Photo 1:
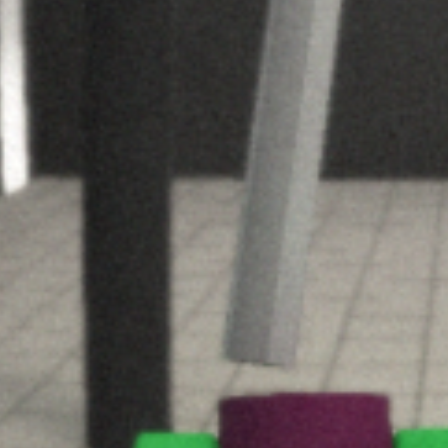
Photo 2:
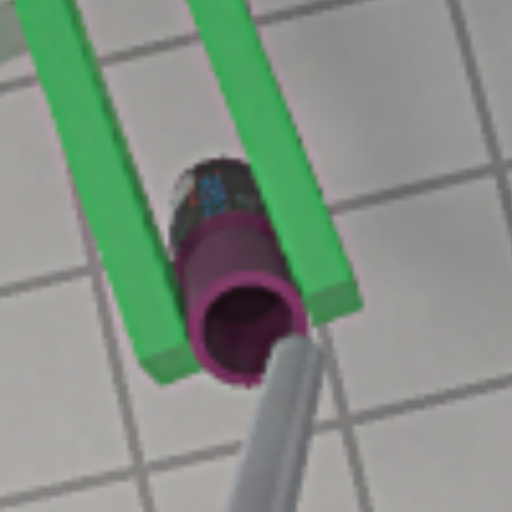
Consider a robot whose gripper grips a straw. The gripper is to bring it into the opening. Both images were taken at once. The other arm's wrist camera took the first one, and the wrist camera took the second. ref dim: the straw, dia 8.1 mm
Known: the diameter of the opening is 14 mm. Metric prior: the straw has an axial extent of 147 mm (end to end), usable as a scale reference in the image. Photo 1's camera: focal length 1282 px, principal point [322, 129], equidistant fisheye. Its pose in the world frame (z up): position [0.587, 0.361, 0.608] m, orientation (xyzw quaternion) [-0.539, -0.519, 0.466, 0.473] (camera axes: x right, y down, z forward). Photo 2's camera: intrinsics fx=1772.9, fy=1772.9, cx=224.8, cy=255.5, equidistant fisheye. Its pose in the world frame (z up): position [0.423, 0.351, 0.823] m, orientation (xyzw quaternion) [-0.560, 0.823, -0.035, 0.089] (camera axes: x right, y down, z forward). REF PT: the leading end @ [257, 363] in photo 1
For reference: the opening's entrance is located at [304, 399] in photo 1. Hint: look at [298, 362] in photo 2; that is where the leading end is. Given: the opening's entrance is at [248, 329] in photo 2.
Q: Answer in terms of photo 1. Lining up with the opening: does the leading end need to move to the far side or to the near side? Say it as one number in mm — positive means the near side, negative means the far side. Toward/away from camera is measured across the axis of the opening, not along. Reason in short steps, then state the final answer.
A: Photo 1: leading end at [257, 363], opening at [304, 399]
Photo 2: leading end at [298, 362], opening at [248, 329]
Let g be the gap along the axis, d the offset away from photo 1's camera, and s the offset to the right in photo 1
s ≈ -5.0 mm
In photo 1 it looks 4.0 mm out along the axis: 1.0 g - 0.08 d = 4.0
In photo 2 it looks 6.1 mm out along the axis: 0.26 g + 0.95 d + 0.17 s = 6.1
Solving: g = 4.5 mm, d = 6.1 mm
So: 6.1
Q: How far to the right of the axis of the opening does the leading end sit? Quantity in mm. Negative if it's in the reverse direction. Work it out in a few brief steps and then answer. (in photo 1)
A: Leading end at [257, 363], opening at [304, 399]
Gap along the axis ≈ 4.5 mm
Pushed straight in, it lands at [257, 404]
Its miss has a component of 47.0 px left
Scale that way ≈ 9.44 px/mm
Offset = 47.0 / 9.44 = 5.0 mm
So: -5.0
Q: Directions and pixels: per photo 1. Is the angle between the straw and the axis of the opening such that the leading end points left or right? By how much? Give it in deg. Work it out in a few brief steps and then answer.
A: Leading end at [257, 363]
30 mm back along its center line: [292, 98]
If it were straight, that would be at [254, 100]
The difference has a component of 37.8 px right
At about 8.8 px/mm, that's 37.8 / 8.8 = 4.3 mm
Its tail end leans asin(4.3 / 30) = 8° that way, so its leading end points left
So: Left, 8°
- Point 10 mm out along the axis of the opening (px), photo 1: [303, 304]
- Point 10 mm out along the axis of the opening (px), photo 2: [252, 348]
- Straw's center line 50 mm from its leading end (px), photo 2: [267, 479]
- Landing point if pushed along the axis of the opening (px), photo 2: [295, 354]
